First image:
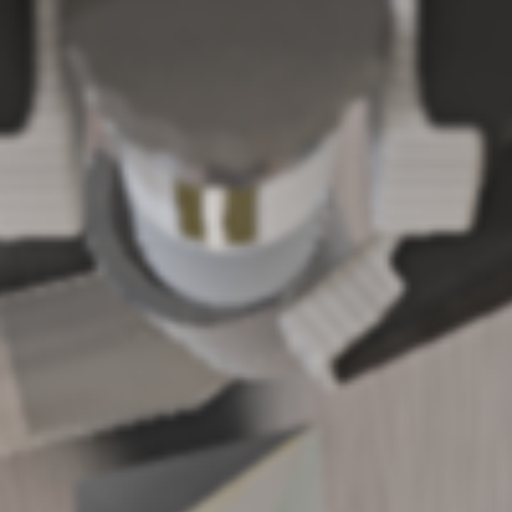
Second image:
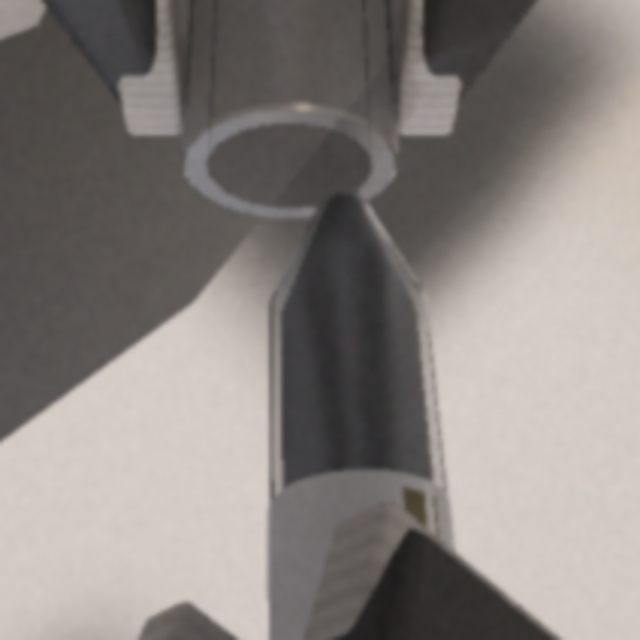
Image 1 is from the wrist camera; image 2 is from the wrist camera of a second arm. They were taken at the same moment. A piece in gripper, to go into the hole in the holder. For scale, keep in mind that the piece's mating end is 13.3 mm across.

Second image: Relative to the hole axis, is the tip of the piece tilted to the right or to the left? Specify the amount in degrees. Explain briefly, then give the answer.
Tip at (342, 195)
20 mm back along its center line: (352, 397)
If it were straight, that would be at (348, 411)
The difference has a component of 4.4 px to the right
At about 12.61 px/mm, that's 4.4 / 12.61 = 0.3 mm
Its tail end leans asin(0.3 / 20) = 1° that way, so its tip points to the left
=> left, 1 degree
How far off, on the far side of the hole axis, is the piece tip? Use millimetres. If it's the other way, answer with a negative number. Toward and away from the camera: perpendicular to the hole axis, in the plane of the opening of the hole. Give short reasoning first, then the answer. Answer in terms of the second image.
The second image: tip at (342, 195), hole at (289, 168)
The first image: tip at (228, 250), hole at (204, 201)
Let g be the gap along the axis, d the offset away from the second image's camera, and s the offset to the right in the second image
s ≈ 4.6 mm
In the second image it looks 2.5 mm out along the axis: 0.85 g + 0.52 d - 0.01 s = 2.5
In the first image it looks -0.7 mm across the axis (right is positive): -1.0 d + 0.09 s = -0.7
Solving: g = 2.3 mm, d = 1.1 mm
=> 1.1
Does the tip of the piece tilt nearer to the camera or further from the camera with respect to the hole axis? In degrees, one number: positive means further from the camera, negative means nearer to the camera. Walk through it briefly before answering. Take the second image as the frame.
Tip at (342, 195)
20 mm back along its center line: (352, 397)
If it were straight, that would be at (348, 411)
The difference has a component of 12.0 px nearer to the camera
At about 4.44 px/mm, that's 12.0 / 4.44 = 2.7 mm
Its tail end leans asin(2.7 / 20) = 8° that way, so its tip points further from the camera
=> 8
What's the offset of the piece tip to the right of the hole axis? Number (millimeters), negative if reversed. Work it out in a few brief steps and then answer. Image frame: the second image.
Tip at (342, 195), hole at (289, 168)
Gap along the axis ≈ 2.3 mm
Pushed straight in, it lands at (341, 174)
Its miss has a component of 51.5 px to the right
Scale that way ≈ 11.09 px/mm
Offset = 51.5 / 11.09 = 4.6 mm
=> 4.6
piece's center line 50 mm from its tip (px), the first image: (226, 35)
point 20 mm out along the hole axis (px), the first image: (166, 150)
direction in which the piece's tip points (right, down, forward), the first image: [0.01, 0.22, 0.97]
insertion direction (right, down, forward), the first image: [0.13, 0.15, 0.98]
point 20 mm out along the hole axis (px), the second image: (289, 379)
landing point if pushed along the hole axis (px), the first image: (232, 255)
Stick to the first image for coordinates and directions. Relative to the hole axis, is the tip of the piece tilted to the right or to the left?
left
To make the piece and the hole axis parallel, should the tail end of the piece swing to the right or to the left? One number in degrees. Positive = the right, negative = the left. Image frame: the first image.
-7
